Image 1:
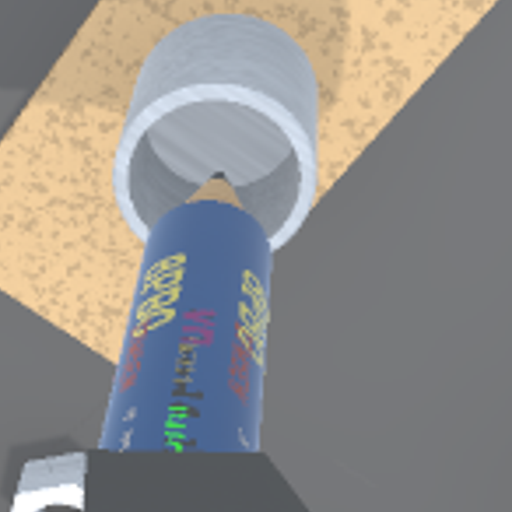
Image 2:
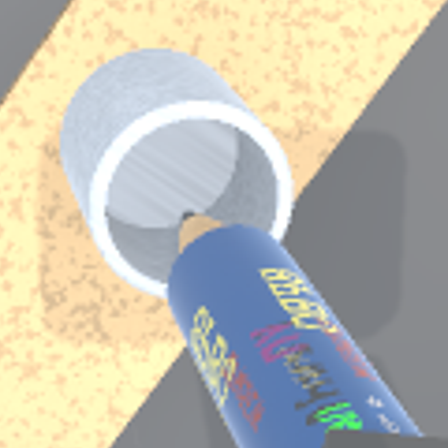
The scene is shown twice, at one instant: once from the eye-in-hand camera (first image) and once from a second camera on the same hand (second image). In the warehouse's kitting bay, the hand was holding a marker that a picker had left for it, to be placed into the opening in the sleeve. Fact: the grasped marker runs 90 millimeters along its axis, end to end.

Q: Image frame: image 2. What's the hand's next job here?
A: It's lined up and straight, so push it straight in.
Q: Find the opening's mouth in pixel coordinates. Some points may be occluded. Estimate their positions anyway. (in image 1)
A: (213, 180)
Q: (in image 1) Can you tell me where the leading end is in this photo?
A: (219, 176)
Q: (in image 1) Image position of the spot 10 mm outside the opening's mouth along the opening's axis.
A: (208, 213)
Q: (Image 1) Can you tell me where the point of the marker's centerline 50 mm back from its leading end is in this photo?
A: (190, 370)
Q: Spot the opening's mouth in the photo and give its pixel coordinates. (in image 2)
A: (192, 204)
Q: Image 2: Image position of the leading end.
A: (187, 215)
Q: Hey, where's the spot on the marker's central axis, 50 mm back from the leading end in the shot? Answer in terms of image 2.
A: (291, 385)
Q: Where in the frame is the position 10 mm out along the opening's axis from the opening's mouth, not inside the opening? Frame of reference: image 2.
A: (209, 230)
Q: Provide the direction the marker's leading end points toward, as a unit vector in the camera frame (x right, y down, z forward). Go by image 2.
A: [-0.19, -0.43, 0.88]
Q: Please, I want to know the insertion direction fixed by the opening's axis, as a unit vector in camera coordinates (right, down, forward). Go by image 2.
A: [-0.18, -0.42, 0.89]
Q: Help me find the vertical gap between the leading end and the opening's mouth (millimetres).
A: 1 mm
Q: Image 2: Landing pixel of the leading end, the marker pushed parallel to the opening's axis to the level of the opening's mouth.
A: (186, 213)
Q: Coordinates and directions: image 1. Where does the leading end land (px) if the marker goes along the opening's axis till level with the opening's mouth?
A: (219, 172)
